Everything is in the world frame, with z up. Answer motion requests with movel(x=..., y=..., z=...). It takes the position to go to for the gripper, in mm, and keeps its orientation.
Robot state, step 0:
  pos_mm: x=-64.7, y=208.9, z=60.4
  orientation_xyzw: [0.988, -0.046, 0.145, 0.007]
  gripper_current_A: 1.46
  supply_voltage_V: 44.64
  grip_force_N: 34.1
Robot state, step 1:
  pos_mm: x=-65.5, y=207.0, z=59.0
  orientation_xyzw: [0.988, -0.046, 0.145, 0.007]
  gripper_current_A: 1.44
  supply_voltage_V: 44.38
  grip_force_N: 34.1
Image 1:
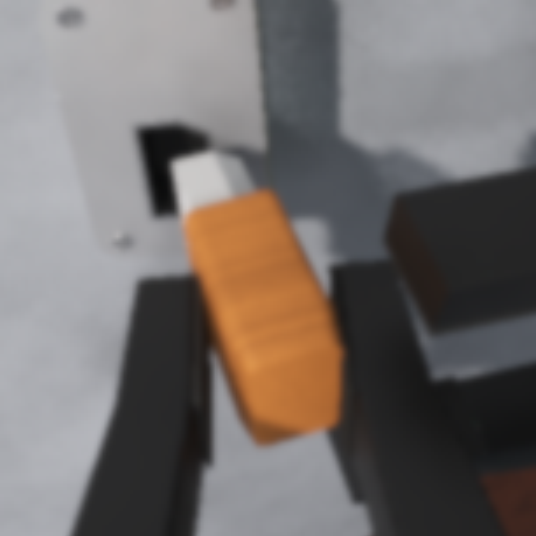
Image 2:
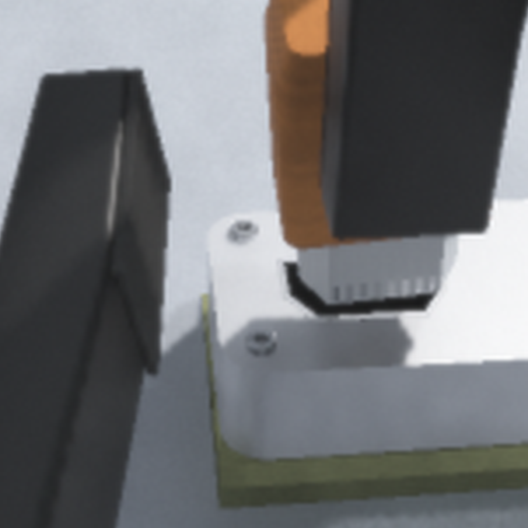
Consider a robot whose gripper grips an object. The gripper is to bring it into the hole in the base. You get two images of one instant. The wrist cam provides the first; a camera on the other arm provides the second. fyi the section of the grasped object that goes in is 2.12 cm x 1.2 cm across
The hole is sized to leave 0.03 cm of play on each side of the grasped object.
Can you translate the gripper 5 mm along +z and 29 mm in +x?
movel(x=-36.5, y=207.0, z=64.0)

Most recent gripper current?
1.44 A

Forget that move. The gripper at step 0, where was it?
x=-64.7, y=208.9, z=60.4
